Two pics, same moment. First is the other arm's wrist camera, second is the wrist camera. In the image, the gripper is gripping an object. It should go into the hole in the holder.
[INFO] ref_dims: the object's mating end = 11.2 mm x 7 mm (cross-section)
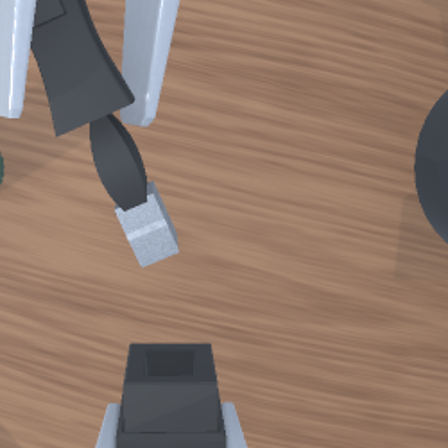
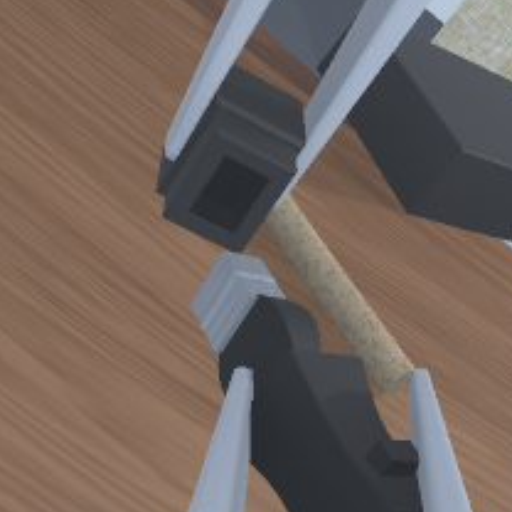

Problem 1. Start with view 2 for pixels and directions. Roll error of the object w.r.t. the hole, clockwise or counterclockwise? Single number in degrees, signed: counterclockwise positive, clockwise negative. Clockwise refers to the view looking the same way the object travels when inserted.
0
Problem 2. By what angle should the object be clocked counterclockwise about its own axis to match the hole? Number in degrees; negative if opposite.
0
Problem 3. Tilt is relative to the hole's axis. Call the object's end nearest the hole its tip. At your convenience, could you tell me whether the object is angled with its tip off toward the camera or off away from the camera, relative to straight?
Toward
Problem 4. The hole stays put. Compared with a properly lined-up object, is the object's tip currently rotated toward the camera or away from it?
The tip is rotated 8° toward the camera.
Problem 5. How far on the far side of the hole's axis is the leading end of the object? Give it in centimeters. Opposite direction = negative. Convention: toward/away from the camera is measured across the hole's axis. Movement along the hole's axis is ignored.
0.38
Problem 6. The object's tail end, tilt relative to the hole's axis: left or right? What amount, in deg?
Right, 22°
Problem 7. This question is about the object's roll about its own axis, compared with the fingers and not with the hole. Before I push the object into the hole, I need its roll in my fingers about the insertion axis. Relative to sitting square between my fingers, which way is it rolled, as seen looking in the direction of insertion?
Clockwise
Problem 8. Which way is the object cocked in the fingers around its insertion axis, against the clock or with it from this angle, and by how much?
With the clock, 34°
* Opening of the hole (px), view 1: [170, 361]
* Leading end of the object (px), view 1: [160, 251]
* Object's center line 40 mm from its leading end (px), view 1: [65, 39]
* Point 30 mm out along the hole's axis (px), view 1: [169, 193]
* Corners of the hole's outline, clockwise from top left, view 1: [147, 349], [193, 348], [196, 375], [144, 375]
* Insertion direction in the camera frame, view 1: [0.00, 1.00, 0.04]
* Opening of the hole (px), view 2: [228, 196]
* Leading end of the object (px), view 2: [224, 280]
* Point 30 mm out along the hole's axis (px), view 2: [225, 300]
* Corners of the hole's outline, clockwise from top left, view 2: [225, 156], [269, 179], [232, 234], [189, 212]
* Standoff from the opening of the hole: 1.94 cm
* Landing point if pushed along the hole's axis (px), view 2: [226, 215]
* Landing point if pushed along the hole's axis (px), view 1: [161, 354]
